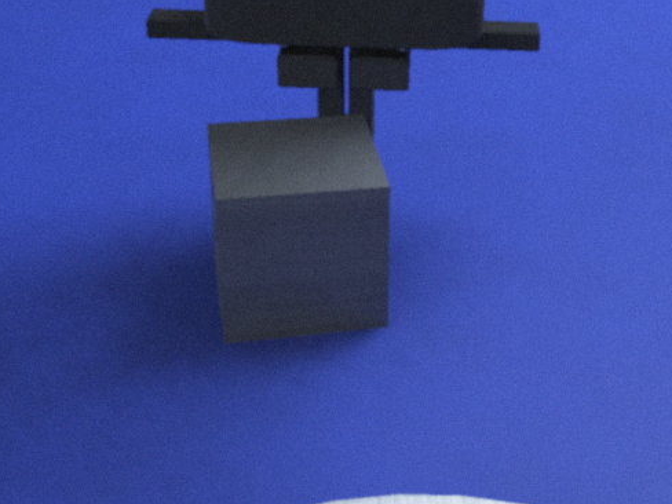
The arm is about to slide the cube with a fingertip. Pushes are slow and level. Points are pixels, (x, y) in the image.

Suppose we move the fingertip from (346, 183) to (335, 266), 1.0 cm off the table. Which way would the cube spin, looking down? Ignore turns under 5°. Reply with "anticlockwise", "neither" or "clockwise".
clockwise
